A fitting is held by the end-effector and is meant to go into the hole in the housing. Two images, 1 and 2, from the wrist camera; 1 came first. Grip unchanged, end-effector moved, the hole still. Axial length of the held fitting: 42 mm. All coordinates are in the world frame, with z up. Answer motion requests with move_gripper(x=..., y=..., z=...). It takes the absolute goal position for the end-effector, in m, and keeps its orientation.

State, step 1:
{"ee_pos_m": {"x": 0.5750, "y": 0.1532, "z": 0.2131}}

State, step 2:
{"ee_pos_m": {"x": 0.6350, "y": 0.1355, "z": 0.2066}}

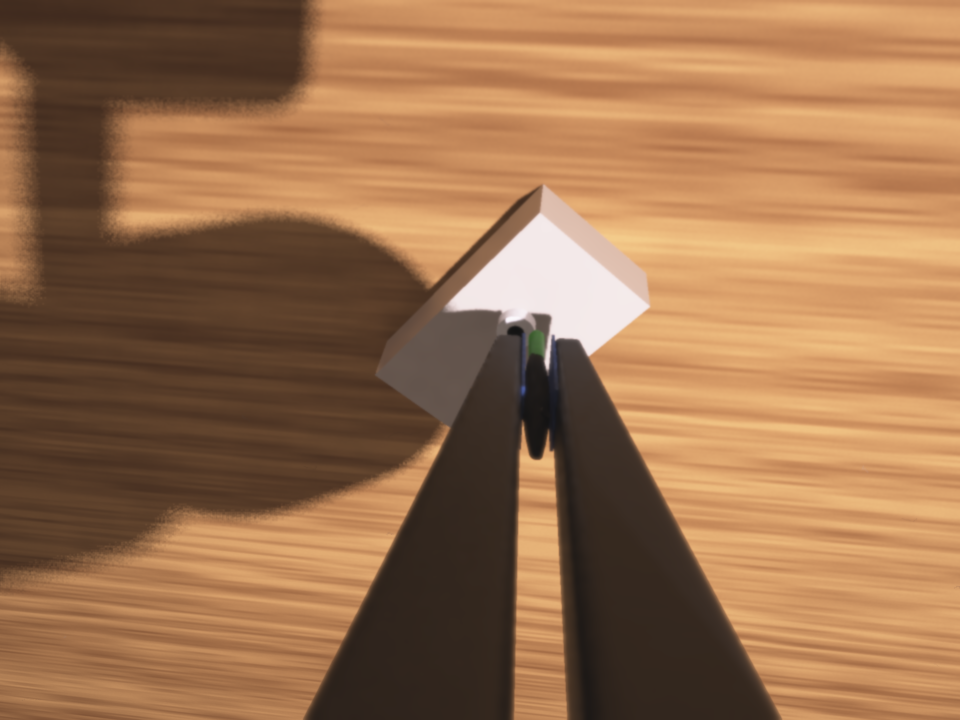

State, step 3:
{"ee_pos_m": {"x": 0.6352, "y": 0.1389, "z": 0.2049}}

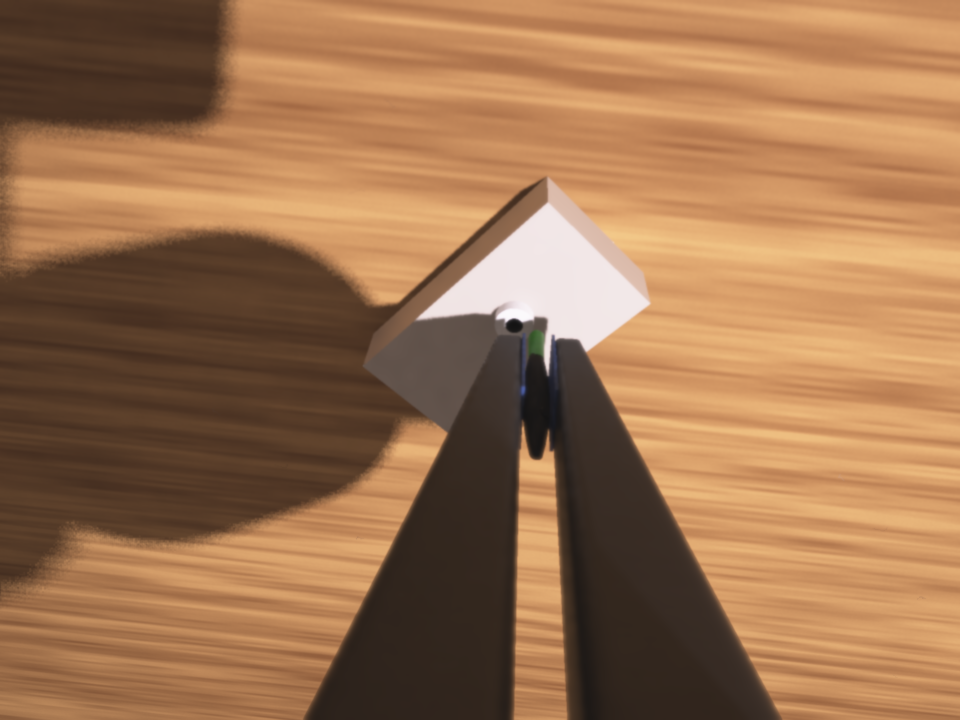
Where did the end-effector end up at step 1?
{"x": 0.5750, "y": 0.1532, "z": 0.2131}

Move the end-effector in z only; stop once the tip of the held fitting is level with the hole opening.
move_gripper(x=0.6352, y=0.1389, z=0.2048)
